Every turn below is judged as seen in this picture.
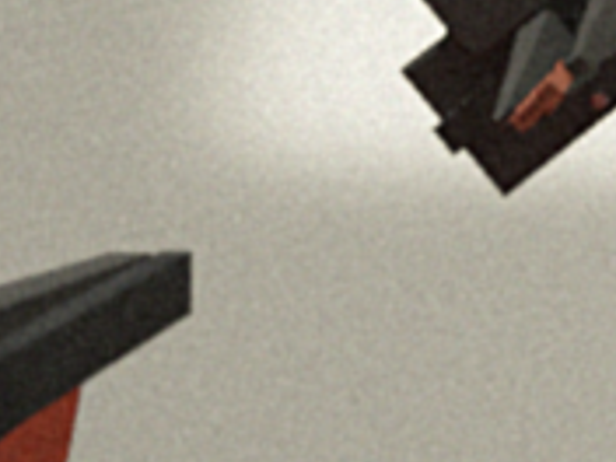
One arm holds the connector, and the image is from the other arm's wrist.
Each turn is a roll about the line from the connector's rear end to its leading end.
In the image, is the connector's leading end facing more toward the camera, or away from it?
toward

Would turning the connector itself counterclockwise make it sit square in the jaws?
no
